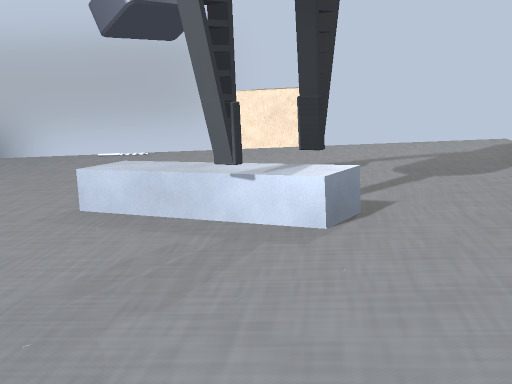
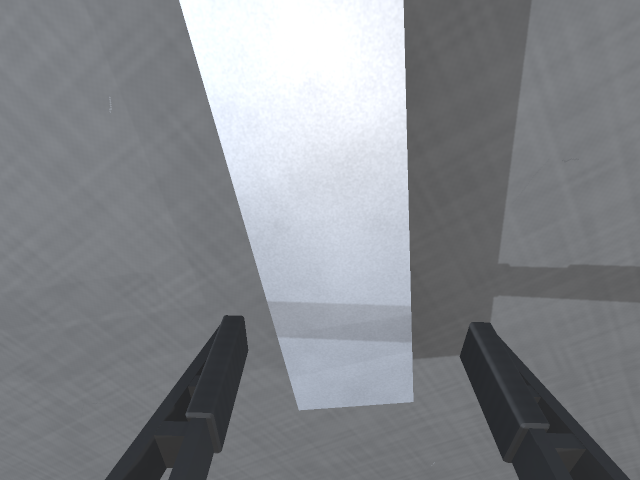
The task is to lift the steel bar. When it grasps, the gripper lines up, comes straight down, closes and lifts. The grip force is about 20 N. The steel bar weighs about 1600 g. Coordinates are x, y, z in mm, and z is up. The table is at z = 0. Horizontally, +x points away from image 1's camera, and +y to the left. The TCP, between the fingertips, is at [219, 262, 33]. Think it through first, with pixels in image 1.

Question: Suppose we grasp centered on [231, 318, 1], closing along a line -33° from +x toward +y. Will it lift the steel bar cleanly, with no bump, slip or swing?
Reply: Open fingertips: [139, 223] and [213, 202]
Their height above the table: 1 mm
Way in: a finger hits the steel bar at [202, 163].
Answer: No.
